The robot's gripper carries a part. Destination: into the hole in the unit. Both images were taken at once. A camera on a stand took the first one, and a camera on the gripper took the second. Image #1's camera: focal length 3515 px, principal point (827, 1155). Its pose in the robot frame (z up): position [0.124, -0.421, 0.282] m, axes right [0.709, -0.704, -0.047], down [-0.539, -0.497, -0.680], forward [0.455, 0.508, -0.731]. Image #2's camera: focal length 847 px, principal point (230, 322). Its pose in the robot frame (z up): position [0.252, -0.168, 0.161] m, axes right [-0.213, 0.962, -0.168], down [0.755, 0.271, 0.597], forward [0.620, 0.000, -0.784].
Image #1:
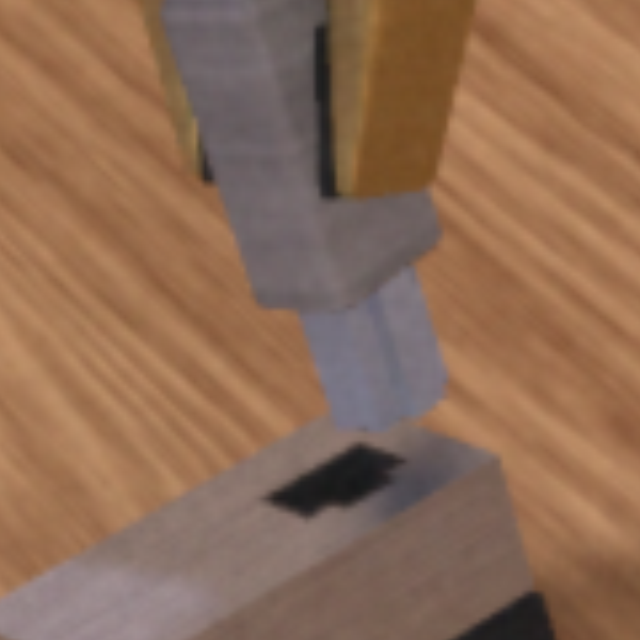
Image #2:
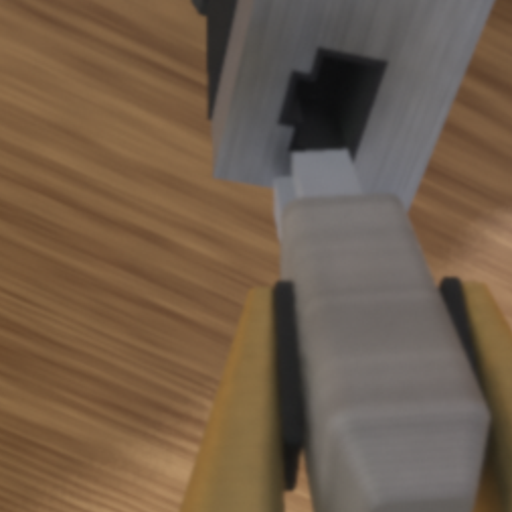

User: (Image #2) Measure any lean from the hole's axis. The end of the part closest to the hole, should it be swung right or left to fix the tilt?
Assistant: It should be swung right.

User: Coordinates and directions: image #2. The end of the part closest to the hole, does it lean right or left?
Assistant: It leans left.

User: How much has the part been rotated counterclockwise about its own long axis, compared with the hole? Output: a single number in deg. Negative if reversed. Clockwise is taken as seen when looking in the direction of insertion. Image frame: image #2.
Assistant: +14

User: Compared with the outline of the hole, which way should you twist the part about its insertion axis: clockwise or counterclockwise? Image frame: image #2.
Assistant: Twist it clockwise.

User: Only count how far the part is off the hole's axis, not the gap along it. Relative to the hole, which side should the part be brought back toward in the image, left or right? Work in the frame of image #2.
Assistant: Right

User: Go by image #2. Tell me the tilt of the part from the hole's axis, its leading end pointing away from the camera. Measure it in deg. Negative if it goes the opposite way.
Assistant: -1

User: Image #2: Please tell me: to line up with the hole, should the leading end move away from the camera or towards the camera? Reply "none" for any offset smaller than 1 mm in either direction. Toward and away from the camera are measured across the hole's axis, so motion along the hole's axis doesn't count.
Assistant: Towards

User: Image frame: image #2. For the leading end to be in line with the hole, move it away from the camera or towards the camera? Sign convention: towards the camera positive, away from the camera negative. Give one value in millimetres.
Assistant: +8
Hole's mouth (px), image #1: (333, 480)
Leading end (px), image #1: (393, 405)
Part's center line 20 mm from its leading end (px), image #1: (337, 228)
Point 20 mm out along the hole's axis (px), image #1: (280, 306)
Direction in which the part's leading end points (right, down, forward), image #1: [0.21, 0.78, 0.59]
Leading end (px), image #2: (317, 191)
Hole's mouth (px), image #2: (336, 107)
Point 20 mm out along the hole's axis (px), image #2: (360, 194)
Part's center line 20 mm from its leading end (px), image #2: (345, 290)
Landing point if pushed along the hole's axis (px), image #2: (314, 175)
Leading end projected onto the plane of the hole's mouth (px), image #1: (403, 440)
